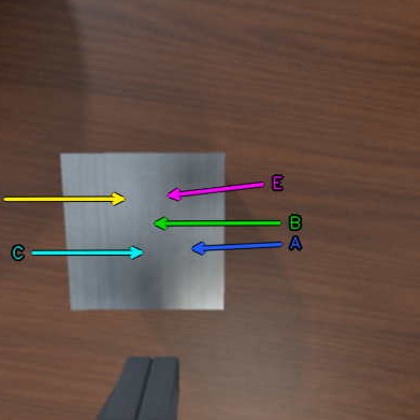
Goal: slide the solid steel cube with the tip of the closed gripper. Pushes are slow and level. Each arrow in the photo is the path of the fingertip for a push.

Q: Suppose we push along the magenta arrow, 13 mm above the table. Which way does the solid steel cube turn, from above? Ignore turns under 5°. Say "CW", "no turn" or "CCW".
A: CCW
